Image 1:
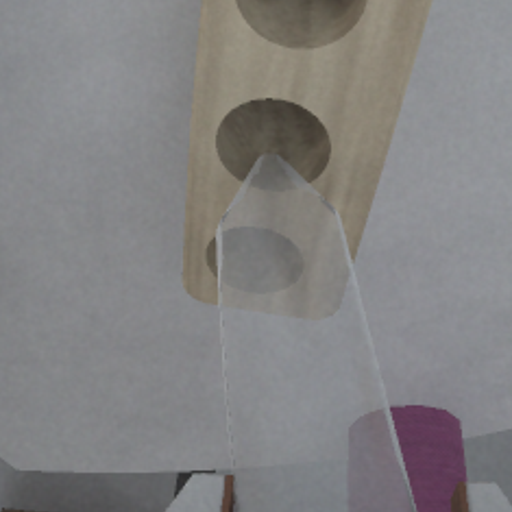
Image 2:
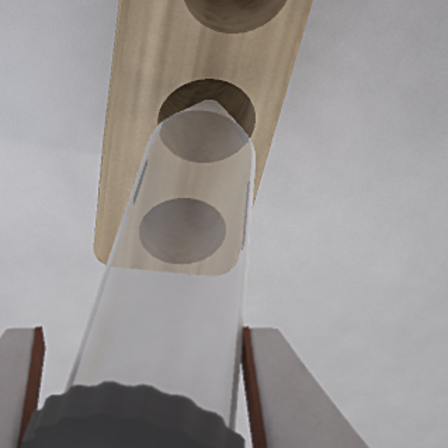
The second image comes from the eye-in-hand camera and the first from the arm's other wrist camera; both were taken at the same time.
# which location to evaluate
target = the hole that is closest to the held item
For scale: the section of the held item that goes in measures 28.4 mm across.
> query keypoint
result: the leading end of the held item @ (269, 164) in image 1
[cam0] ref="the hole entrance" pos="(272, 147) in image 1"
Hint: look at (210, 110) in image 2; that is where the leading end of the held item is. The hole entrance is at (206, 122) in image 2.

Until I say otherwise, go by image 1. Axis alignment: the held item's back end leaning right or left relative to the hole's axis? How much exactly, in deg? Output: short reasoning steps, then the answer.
Leading end at (269, 164)
50 mm back along its center line: (292, 324)
If it were straight, that would be at (245, 322)
The difference has a component of 47.5 px right
At about 5.12 px/mm, that's 47.5 / 5.12 = 9.3 mm
Its back end leans asin(9.3 / 50) = 11° that way, so its leading end points left
=> right, 11°

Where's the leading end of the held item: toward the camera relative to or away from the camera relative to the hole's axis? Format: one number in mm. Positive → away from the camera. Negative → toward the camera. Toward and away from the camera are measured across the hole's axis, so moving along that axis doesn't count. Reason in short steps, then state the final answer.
Image 1: leading end at (269, 164), hole at (272, 147)
Image 2: leading end at (210, 110), hole at (206, 122)
Let g be the gap along the axis, d the offset away from image 1's camera, and s the offset to the right in image 1
s ≈ -0.1 mm
In image 1 it looks 4.3 mm out along the axis: 0.61 g + 0.79 d = 4.3
In image 2 it looks -3.4 mm out along the axis: 0.53 g - 0.81 d - 0.27 s = -3.4
Solving: g = 0.8 mm, d = 4.8 mm
=> 4.8

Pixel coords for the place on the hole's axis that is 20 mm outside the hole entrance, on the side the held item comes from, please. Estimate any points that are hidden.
(264, 200)

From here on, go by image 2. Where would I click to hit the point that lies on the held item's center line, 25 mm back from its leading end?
(200, 157)

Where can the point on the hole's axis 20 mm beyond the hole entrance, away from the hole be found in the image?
(212, 161)

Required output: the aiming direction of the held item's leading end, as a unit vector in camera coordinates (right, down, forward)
[0.18, -0.55, 0.82]

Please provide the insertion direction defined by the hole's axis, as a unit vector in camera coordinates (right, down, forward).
[0.00, -0.57, 0.82]

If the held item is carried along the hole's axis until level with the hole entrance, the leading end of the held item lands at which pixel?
(209, 108)

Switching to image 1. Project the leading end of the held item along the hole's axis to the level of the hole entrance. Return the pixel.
(270, 162)

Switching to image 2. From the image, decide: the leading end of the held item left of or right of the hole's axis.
right

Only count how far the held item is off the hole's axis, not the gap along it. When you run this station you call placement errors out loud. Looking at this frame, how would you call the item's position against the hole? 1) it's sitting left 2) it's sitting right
2
